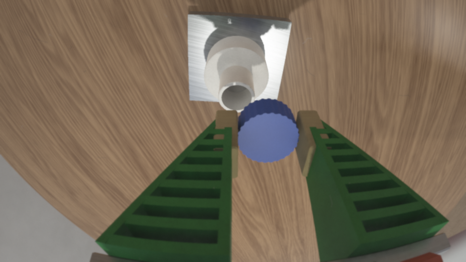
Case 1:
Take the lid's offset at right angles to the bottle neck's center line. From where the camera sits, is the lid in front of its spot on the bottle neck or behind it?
in front
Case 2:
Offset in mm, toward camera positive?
1 mm
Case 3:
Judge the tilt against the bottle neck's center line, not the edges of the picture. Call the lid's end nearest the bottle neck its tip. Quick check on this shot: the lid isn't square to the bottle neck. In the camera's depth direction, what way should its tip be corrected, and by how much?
Toward the camera, 6.1°
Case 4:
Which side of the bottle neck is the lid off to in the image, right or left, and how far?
Right, 13 mm
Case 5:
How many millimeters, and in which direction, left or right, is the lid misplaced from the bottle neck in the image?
13 mm, right
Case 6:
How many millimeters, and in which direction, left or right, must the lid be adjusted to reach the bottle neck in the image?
13 mm, left
